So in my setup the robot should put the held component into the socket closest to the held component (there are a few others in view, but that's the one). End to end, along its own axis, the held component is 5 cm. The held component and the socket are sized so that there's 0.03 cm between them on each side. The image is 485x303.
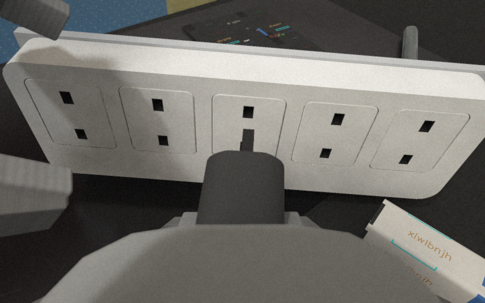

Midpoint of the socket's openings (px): [246, 130]
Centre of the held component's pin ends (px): [248, 153]
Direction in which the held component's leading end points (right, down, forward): [0.08, -0.78, 0.62]
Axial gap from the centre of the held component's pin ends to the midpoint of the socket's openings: 24.4 mm
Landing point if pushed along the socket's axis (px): [250, 111]
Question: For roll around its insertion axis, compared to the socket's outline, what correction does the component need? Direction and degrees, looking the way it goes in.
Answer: Clockwise 3.6°
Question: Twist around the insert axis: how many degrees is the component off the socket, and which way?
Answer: 3.6°, counterclockwise
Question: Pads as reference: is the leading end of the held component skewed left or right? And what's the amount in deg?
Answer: Right, 4.7 deg
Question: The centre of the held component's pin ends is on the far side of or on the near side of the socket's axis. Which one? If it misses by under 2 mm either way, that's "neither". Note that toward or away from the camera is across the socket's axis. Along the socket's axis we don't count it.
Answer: Near side
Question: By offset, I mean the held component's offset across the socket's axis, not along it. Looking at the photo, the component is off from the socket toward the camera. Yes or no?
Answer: Yes
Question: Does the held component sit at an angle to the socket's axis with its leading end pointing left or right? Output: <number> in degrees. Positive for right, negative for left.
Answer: 1.7
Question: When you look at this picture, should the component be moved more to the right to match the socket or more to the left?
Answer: left
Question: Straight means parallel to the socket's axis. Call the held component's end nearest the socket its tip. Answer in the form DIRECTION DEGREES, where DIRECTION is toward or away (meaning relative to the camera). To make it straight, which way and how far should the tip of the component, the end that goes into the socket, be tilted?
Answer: away 4.1
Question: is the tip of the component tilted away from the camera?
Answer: no
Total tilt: 4.5 deg
